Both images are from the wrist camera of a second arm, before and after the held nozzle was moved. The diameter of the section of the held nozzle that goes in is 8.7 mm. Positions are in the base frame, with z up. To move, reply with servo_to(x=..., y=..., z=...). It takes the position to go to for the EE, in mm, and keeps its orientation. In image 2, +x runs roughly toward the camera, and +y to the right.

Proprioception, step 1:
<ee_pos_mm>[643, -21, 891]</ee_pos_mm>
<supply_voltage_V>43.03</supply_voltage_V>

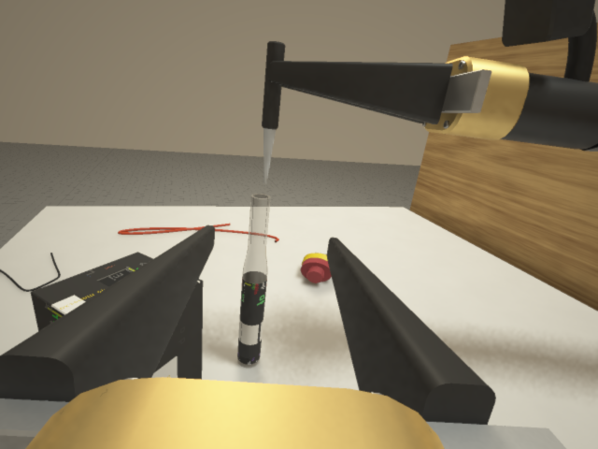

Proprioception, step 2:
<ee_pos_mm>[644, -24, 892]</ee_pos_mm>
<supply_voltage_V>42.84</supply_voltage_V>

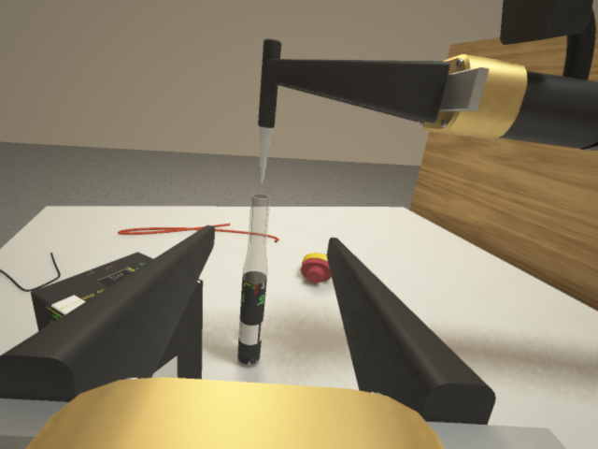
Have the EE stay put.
servo_to(x=644, y=-24, z=892)
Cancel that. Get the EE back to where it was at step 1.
servo_to(x=643, y=-21, z=891)
